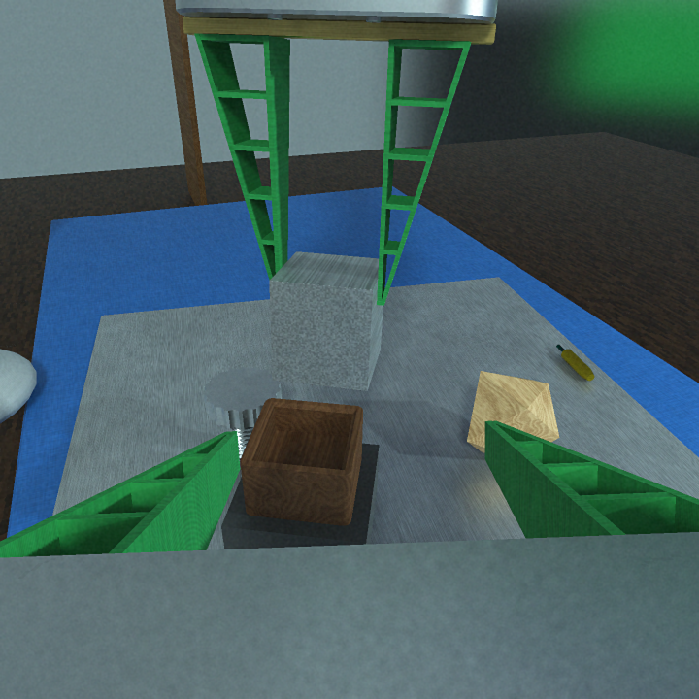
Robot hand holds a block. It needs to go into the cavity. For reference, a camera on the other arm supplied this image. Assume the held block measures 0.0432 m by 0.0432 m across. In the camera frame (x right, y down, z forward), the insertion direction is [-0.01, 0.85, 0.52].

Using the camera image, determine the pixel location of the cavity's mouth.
(305, 433)
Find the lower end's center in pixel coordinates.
(329, 363)
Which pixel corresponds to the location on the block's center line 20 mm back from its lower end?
(330, 325)
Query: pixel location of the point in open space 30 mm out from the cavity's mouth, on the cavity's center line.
(303, 385)
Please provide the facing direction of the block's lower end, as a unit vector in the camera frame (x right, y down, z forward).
[-0.03, 0.90, 0.44]
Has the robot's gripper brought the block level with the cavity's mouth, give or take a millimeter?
No
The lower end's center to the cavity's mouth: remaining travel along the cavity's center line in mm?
44.9 mm
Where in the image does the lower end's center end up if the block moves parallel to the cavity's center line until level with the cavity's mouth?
(329, 436)
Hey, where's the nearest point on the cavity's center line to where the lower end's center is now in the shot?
(302, 360)
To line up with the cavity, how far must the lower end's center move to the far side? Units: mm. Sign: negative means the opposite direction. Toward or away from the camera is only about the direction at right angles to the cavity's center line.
3.5
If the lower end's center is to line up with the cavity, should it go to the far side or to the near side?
Far side
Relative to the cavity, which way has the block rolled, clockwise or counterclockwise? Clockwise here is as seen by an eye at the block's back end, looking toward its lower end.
Clockwise
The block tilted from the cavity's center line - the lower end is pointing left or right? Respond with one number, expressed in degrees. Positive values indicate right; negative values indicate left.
-1
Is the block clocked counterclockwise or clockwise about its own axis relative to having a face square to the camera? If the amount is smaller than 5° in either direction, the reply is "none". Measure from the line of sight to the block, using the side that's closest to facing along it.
Clockwise
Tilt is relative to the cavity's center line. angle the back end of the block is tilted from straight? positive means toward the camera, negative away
-6°
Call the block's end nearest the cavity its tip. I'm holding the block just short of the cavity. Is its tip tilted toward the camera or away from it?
Toward the camera.
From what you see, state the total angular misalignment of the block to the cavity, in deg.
6°
